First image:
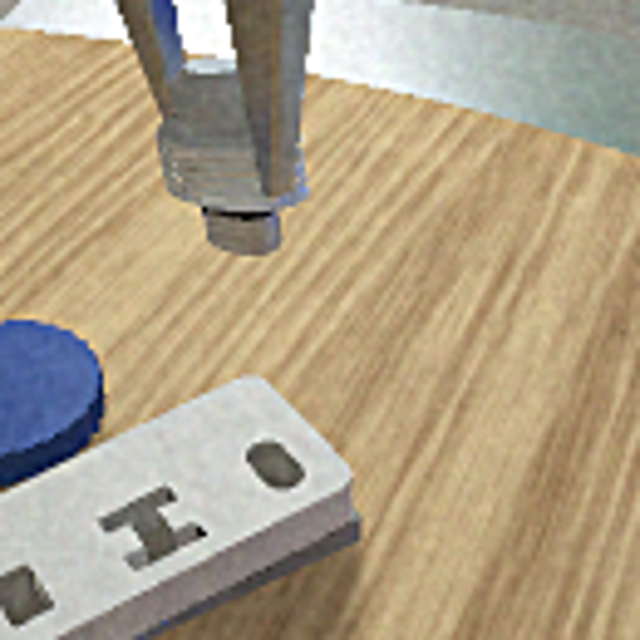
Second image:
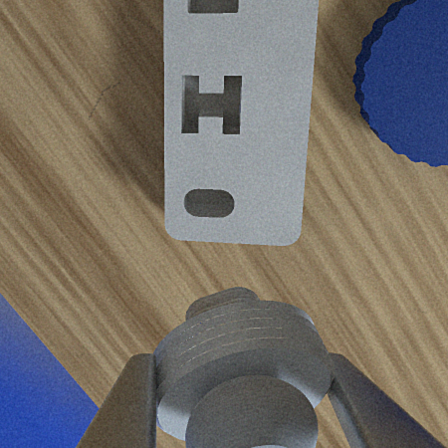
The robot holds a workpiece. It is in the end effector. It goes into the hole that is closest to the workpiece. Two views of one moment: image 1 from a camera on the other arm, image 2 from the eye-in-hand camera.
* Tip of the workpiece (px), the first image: [245, 242]
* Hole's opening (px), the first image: [274, 464]
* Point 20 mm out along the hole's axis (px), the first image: [270, 405]
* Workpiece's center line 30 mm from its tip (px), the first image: [221, 110]
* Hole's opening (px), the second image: [208, 203]
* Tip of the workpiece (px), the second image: [222, 309]
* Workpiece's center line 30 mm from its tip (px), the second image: [247, 416]
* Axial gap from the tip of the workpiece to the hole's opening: 63 mm
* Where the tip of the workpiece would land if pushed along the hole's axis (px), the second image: [224, 204]
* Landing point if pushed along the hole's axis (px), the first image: [264, 451]

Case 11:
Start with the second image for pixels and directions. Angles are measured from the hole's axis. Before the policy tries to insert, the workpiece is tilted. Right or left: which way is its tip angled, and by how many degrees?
Left, 8 degrees

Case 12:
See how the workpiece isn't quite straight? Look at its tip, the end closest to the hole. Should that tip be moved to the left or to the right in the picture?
Right

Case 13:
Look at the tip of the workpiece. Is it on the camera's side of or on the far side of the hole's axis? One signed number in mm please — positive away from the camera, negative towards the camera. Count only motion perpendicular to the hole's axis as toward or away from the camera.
0

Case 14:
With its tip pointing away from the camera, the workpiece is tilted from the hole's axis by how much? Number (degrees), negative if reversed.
0

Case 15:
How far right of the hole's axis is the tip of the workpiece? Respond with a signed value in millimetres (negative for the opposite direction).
5

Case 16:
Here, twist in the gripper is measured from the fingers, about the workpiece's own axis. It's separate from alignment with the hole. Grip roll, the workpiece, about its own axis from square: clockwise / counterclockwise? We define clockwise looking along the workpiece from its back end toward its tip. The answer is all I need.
Counterclockwise

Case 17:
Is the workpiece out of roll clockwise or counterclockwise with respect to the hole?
Counterclockwise

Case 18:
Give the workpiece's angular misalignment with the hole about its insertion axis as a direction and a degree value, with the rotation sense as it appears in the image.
anticlockwise 20 deg

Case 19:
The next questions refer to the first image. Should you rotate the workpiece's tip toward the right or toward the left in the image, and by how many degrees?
Toward the left, 4°

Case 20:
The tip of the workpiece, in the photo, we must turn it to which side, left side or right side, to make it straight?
left

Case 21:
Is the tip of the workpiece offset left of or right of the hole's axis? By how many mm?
Left, 2 mm

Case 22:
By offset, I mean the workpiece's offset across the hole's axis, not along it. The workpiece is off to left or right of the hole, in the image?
Left
